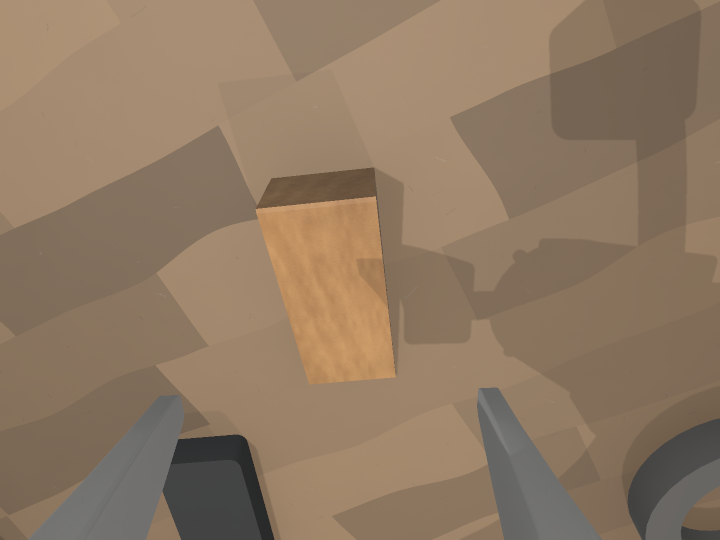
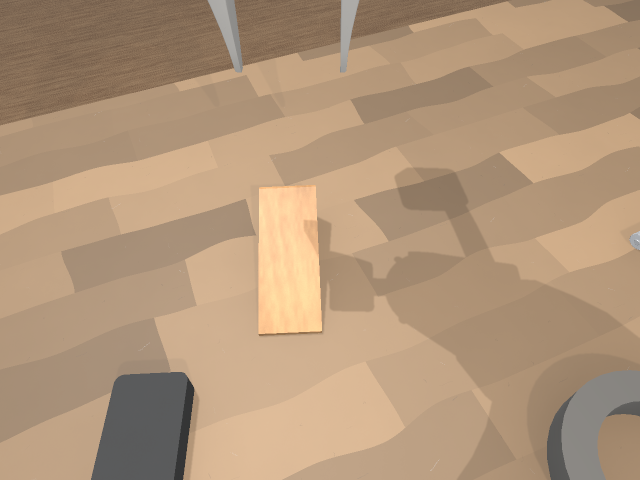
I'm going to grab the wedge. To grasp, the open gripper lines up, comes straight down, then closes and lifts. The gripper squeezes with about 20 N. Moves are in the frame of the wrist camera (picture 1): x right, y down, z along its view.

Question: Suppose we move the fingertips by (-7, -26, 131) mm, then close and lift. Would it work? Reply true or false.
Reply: true
